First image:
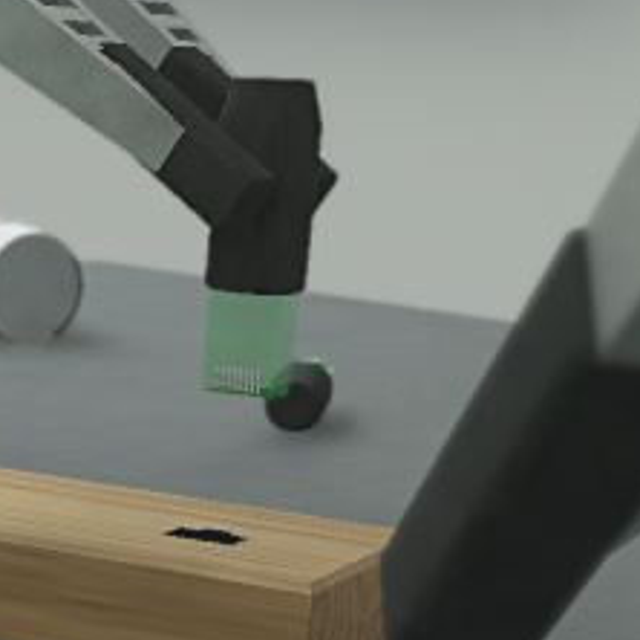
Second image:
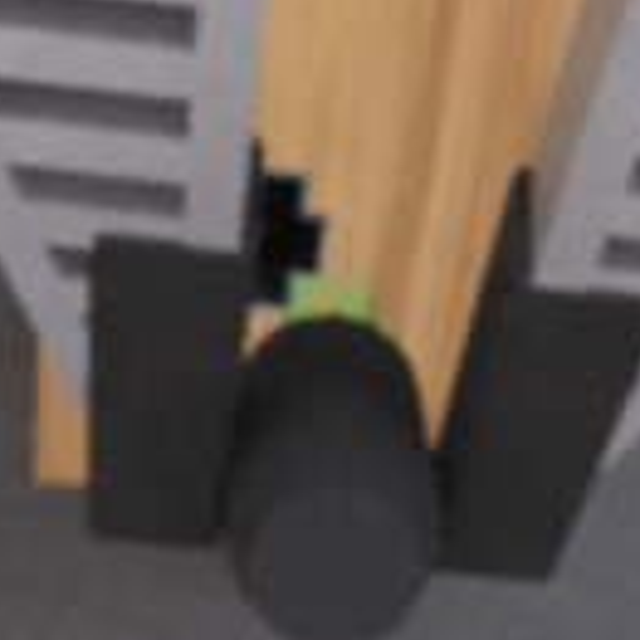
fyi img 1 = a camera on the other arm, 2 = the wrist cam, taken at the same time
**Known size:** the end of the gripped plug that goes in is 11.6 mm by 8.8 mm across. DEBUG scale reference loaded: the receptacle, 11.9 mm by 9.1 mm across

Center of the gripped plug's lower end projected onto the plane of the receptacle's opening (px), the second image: [316, 268]
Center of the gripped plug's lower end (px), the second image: [322, 345]
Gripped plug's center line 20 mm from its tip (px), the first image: [257, 254]
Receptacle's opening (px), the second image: [260, 240]
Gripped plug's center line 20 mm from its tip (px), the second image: [327, 434]
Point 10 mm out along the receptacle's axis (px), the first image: [211, 471]
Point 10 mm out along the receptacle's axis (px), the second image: [260, 273]
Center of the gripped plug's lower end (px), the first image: [245, 391]
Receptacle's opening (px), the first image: [205, 536]
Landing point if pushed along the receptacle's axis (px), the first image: [231, 532]
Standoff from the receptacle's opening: 21.6 mm
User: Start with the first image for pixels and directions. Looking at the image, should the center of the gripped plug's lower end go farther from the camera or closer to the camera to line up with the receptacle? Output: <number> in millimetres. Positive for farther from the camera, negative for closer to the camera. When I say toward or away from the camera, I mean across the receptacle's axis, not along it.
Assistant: -4.1
